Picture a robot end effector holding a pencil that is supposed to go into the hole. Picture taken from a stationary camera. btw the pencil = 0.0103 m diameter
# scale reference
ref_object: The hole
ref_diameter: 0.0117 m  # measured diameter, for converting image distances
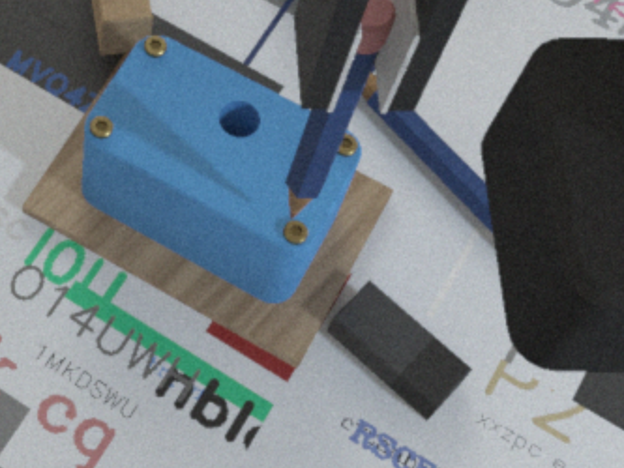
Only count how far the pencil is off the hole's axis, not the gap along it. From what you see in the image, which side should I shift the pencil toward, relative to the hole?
The left

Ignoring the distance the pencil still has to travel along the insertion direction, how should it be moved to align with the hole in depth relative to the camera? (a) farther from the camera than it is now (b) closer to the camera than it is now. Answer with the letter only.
a

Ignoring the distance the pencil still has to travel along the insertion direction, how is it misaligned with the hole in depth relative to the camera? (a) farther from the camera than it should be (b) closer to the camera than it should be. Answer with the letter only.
b

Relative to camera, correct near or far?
Far
